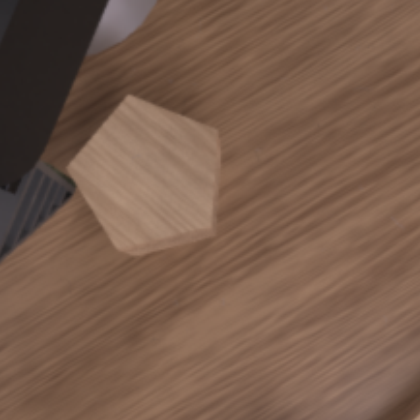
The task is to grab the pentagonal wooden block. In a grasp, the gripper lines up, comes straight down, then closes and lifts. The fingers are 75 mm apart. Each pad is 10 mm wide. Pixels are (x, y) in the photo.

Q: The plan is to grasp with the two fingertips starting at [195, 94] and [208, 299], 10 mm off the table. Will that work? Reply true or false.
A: true
